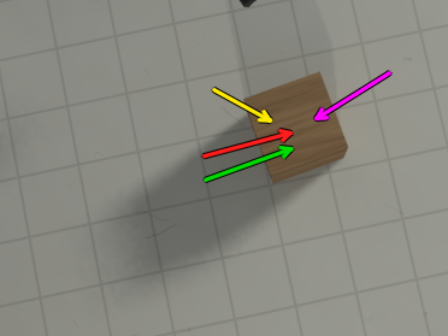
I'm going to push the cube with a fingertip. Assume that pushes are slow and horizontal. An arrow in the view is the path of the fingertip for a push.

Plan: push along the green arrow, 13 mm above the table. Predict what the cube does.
It slides, and turns counterclockwise by about 15° (seen from above).
